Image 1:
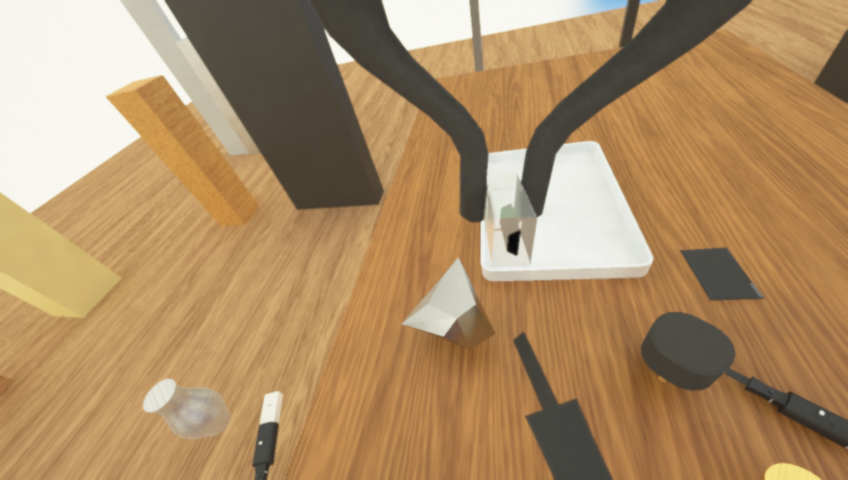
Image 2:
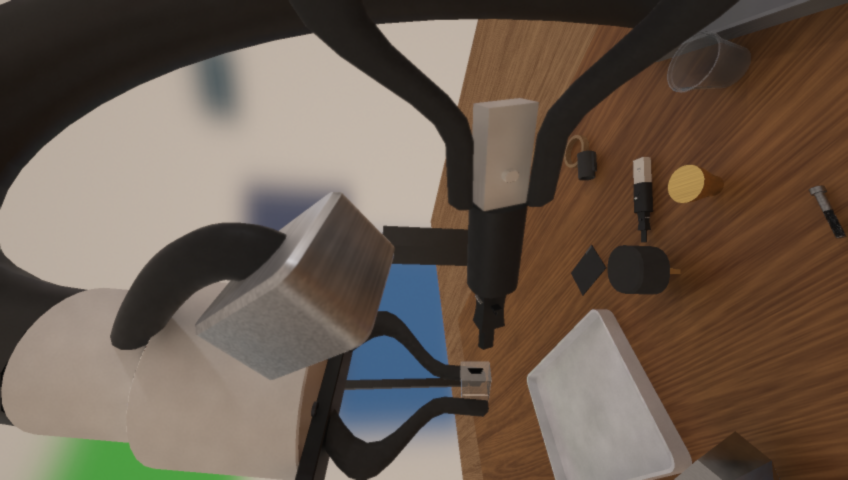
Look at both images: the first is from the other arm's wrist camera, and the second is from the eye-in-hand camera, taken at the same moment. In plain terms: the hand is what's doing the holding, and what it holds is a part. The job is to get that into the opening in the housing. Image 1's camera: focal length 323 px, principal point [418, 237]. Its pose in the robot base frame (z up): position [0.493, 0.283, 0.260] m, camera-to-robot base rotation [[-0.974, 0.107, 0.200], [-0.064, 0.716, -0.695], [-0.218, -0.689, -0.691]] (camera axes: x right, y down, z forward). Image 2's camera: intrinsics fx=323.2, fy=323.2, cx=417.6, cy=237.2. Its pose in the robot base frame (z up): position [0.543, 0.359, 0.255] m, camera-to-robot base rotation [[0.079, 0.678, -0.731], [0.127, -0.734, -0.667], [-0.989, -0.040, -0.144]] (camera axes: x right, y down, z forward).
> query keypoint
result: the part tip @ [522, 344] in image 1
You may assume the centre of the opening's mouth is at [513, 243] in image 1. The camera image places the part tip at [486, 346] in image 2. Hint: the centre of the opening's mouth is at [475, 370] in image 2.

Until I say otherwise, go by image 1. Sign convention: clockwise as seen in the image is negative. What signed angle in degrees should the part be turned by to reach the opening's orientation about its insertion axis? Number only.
-22
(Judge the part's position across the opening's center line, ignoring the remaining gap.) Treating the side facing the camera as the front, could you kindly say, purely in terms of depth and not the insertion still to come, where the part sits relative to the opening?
Behind it
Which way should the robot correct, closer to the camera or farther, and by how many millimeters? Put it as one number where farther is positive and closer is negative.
-2.5 mm
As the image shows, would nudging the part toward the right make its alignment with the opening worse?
No
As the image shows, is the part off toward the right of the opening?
No
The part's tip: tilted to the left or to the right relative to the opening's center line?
Left
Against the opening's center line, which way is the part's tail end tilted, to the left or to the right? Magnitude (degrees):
10 degrees right
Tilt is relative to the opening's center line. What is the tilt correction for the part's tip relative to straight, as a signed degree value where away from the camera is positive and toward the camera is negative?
+4°
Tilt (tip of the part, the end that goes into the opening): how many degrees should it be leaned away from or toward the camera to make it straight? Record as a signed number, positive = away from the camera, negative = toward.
4°
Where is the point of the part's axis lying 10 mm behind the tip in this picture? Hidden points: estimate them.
[553, 413]
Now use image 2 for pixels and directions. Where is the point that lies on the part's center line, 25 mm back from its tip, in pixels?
[491, 290]
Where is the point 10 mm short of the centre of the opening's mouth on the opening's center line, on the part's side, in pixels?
[476, 358]
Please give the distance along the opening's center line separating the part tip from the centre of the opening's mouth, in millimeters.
21.7
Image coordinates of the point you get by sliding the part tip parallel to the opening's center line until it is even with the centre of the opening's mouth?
[484, 375]
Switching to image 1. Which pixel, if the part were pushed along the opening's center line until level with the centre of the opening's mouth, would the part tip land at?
[502, 256]
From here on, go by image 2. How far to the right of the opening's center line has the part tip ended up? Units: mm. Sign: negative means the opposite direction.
+3.4
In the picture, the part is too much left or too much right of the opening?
Too much right
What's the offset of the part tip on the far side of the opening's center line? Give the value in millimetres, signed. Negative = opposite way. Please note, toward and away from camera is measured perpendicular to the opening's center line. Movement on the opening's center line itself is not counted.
-1.3
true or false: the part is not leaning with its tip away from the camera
true
